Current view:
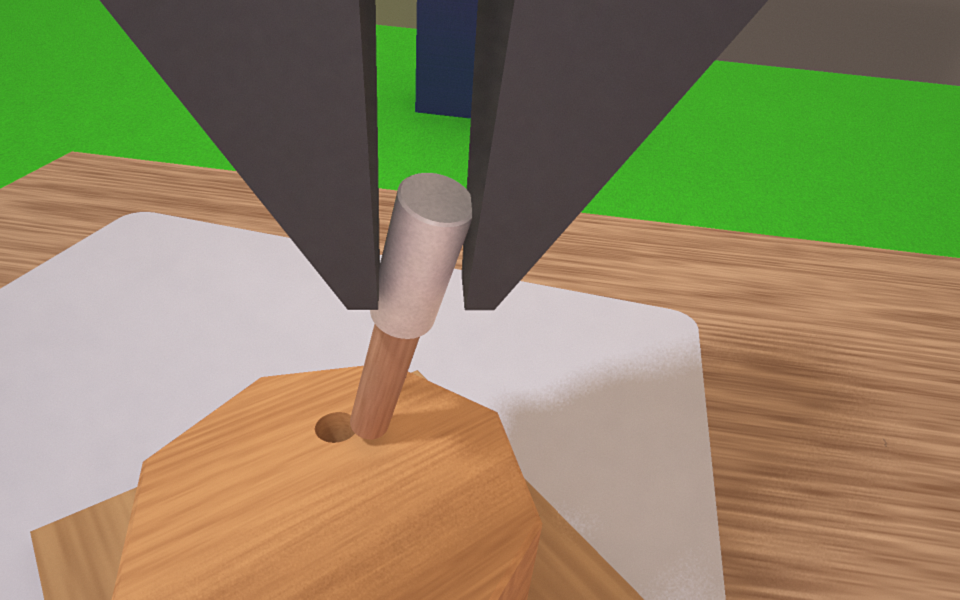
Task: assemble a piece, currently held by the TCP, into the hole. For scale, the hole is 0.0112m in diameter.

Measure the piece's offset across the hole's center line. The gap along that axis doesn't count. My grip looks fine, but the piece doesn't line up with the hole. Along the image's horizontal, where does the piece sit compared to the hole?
To the right of it.

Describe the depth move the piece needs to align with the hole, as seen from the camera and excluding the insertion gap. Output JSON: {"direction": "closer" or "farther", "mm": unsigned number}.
{"direction": "farther", "mm": 4}

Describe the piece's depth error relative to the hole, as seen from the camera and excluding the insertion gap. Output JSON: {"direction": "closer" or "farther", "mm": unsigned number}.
{"direction": "closer", "mm": 4}

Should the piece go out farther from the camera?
Yes

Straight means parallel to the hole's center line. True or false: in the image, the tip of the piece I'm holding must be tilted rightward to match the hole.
True

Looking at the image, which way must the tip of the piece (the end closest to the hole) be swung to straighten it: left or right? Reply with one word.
right

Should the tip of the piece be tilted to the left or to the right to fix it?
The tip should be tilted to the right.

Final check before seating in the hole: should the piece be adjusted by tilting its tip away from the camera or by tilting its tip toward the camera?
It should be adjusted by tilting its tip 16° toward the camera.
